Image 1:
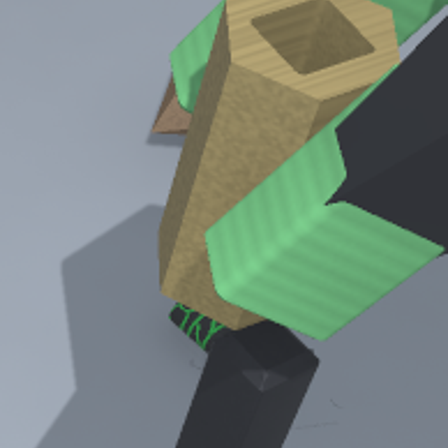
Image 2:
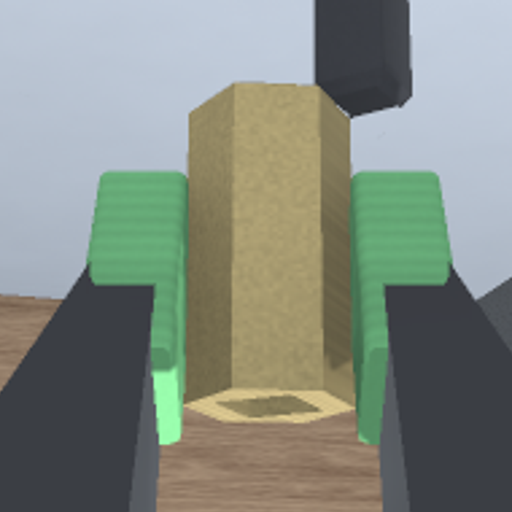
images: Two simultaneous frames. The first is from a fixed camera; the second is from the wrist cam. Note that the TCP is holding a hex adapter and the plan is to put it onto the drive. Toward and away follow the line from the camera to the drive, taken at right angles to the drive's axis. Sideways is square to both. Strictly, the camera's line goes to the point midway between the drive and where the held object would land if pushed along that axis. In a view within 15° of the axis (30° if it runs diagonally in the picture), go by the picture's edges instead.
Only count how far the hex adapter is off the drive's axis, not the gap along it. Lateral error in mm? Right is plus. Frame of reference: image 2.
-11.8 mm

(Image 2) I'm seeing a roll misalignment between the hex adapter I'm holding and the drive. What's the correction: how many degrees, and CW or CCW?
6° CCW

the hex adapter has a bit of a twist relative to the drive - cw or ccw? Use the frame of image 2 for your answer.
cw

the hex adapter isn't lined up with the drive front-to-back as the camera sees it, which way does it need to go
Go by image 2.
forward, toward the camera

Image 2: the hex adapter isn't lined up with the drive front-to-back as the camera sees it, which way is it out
back, away from the camera

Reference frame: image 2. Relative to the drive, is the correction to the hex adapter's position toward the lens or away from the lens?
Toward the lens
